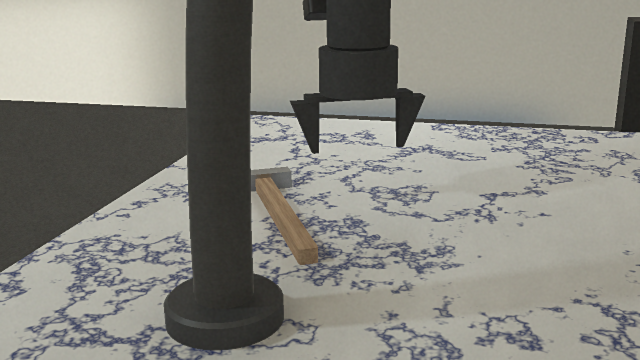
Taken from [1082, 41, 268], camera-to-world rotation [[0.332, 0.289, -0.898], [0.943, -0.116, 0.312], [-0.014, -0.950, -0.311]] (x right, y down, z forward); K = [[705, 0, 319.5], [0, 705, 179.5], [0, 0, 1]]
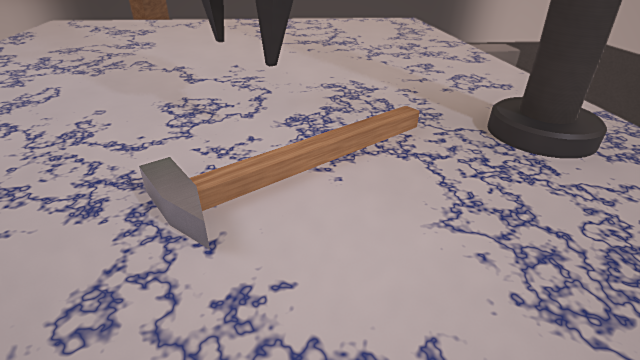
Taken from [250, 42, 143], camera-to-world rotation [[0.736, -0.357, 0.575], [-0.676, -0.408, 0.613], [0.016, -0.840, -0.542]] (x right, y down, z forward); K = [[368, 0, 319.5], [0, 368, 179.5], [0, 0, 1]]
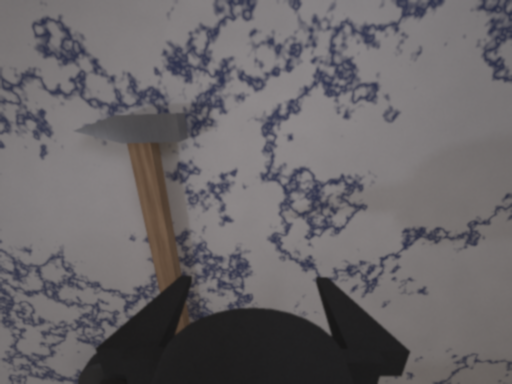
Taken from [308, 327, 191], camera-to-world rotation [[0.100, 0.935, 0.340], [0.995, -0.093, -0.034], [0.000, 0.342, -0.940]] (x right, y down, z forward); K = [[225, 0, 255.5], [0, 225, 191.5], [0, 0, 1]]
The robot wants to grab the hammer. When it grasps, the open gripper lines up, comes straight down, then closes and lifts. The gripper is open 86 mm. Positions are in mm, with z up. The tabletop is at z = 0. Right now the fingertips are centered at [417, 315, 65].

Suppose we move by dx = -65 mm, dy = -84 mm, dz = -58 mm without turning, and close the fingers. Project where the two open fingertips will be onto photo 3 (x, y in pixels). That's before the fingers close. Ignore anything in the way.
[97, 176] and [199, 177]

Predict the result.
It's held firmly, and lifts cleanly.

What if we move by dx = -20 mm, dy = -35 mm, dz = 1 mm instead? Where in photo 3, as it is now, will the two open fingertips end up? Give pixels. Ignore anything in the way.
[133, 259] and [263, 260]

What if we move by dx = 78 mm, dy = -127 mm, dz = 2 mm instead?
[56, 369] and [161, 369]

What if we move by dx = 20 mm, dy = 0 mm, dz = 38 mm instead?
[181, 354] and [333, 355]

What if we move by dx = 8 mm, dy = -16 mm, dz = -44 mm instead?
[188, 252] and [285, 253]

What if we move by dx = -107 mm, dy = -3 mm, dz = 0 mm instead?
[147, 115] and [309, 117]

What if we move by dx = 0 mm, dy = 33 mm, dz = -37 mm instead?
[242, 243] and [344, 245]

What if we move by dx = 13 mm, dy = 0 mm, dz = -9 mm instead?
[198, 283] and [313, 284]

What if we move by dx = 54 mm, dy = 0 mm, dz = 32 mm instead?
[194, 381] and [329, 382]
